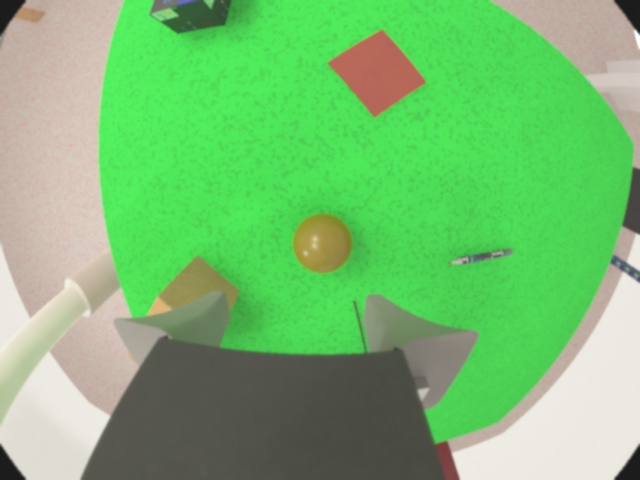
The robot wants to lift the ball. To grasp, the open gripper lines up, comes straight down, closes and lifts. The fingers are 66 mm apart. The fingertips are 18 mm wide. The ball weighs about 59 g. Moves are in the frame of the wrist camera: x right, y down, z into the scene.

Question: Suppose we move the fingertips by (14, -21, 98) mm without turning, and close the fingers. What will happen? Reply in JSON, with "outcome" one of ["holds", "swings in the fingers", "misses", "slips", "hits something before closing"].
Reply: {"outcome": "slips"}

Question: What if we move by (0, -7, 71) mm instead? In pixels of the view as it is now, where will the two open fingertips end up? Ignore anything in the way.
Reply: (262, 272) and (347, 273)

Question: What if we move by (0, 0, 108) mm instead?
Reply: (271, 274) and (342, 275)
